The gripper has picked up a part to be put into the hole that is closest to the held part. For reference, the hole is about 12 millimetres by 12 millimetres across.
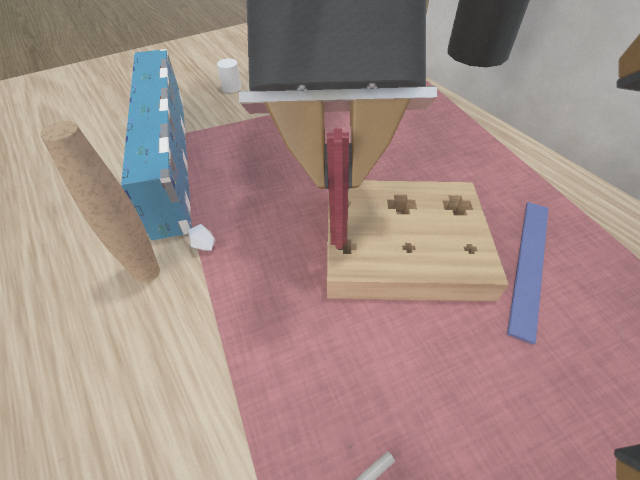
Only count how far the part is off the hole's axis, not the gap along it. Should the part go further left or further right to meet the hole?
right
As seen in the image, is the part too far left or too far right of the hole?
Too far left
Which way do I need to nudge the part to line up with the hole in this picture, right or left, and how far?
Right, 5.5 mm
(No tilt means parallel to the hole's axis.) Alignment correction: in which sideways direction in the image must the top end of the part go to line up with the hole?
Right
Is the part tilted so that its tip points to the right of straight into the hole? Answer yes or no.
yes
